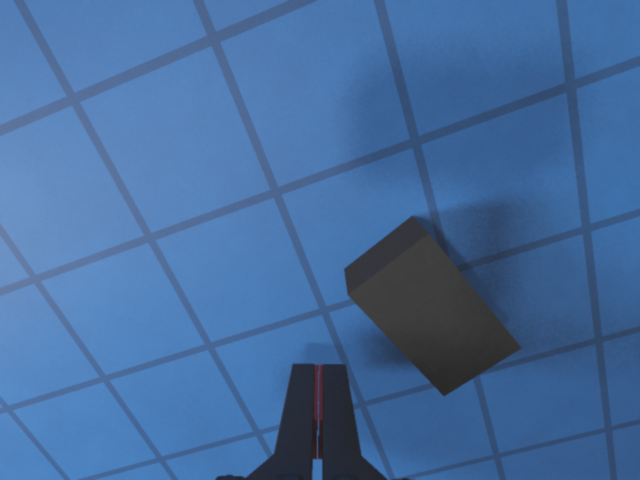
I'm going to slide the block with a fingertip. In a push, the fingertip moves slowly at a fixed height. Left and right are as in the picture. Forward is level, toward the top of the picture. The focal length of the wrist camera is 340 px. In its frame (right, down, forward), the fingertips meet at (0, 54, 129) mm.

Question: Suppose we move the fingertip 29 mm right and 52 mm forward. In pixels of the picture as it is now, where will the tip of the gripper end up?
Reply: (406, 254)

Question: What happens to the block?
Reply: It slides, and turns clockwise by about 50° (seen from above).
